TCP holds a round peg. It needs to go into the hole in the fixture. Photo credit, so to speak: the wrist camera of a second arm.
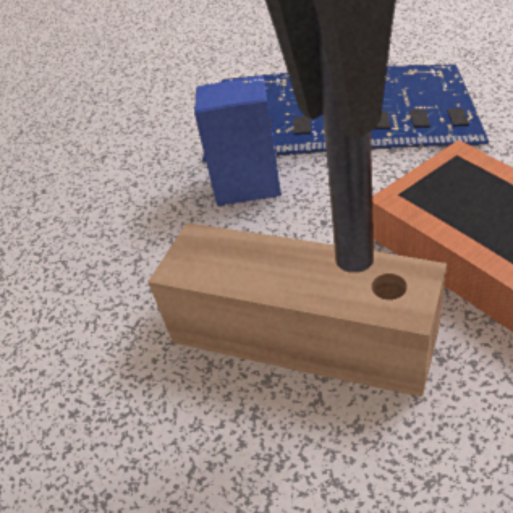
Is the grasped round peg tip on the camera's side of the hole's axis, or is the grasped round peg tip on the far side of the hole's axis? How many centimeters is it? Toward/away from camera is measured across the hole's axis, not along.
Camera's side, 0.95 cm
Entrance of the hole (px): [389, 286]
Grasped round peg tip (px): [354, 258]
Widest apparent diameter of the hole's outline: 36 px
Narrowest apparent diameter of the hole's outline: 26 px
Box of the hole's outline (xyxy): [371, 273, 407, 299]
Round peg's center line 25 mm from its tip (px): [348, 143]
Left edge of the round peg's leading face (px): [335, 259]
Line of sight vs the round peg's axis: 45°
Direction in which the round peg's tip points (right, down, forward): [0.09, 0.65, 0.76]
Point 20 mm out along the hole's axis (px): [389, 214]
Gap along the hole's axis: 1.78 cm
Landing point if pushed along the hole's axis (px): [357, 321]
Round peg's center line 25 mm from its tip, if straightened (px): [348, 143]
